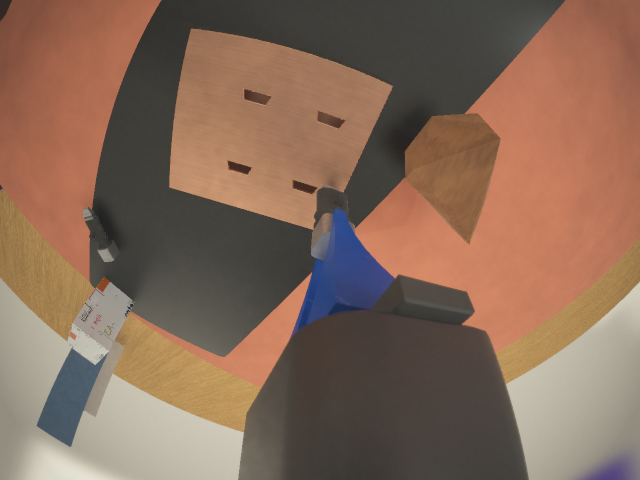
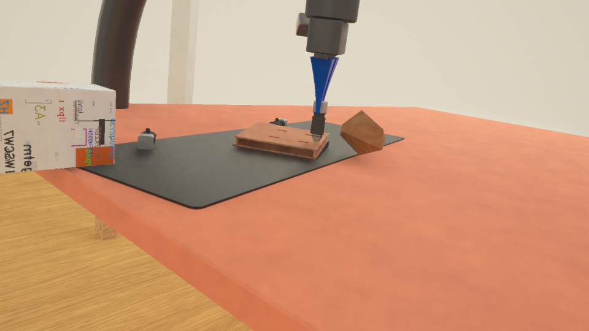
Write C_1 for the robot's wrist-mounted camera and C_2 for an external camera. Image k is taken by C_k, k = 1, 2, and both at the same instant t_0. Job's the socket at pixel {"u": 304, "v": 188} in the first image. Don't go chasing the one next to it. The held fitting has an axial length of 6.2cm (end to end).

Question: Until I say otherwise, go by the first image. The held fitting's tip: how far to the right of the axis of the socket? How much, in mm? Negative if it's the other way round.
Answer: 19.0

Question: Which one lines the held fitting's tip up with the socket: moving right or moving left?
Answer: Left
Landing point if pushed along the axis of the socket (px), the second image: (315, 142)
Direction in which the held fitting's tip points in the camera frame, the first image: [0.01, -0.62, 0.78]
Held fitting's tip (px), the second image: (315, 141)

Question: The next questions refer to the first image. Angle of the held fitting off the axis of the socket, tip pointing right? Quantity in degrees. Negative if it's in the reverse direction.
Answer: 0
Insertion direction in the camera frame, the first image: [0.01, -0.62, 0.78]

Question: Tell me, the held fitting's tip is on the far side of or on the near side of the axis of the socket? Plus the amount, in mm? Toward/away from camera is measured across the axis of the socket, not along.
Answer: Near side, 1.8 mm

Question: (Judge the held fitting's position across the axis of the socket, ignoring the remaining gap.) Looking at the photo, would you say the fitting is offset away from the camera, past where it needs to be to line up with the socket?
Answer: No
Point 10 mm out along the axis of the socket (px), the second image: (304, 135)
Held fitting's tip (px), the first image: (332, 188)

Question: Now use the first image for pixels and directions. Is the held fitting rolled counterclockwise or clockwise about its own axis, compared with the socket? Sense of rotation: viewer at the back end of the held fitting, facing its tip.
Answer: Clockwise

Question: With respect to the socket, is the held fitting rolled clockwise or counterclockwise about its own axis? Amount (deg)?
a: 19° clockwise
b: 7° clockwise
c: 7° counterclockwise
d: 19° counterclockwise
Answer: b
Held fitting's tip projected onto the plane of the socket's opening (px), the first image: (332, 187)
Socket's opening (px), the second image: (303, 141)
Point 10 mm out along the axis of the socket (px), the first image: (302, 195)
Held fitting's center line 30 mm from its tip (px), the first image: (332, 213)
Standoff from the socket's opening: 1.8 mm
